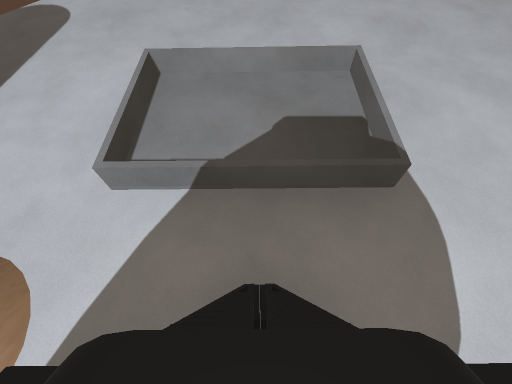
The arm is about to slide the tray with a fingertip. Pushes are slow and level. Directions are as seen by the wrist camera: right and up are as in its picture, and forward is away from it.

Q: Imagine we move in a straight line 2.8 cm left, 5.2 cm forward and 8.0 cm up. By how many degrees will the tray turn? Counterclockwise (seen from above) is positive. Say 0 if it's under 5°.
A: -16

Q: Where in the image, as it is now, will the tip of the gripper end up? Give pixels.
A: [213, 127]

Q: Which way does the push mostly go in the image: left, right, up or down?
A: up

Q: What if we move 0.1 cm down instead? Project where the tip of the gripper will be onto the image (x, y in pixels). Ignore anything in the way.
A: [259, 292]
